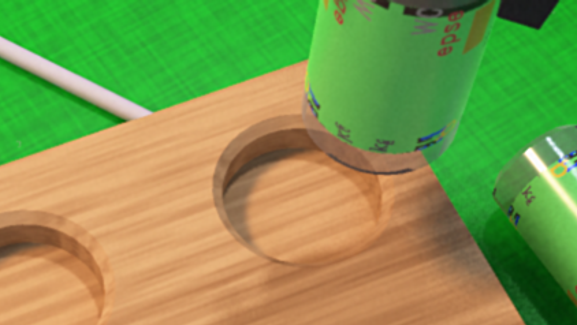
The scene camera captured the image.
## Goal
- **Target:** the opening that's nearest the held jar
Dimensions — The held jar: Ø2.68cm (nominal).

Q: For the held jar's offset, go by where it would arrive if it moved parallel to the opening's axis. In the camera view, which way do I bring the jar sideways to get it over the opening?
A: To the left

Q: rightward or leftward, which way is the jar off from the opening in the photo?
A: rightward

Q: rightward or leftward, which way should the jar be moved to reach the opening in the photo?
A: leftward

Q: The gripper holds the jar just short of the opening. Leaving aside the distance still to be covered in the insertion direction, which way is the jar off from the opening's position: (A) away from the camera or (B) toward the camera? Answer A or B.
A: B

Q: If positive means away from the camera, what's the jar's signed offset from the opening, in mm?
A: -1.3 mm

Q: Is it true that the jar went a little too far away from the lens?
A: No
